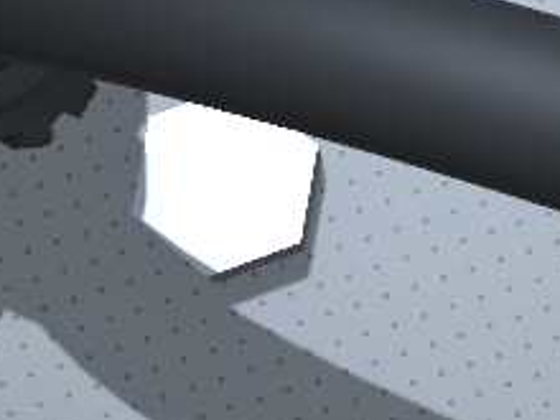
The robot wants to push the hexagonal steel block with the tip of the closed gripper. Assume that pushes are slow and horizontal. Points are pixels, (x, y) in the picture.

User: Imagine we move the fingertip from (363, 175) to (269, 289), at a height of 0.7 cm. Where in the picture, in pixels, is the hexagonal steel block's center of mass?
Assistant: (228, 184)

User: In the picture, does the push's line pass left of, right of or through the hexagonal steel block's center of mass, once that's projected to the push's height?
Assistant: Right of it

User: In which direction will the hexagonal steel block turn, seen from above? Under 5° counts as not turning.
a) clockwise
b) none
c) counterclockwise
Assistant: a
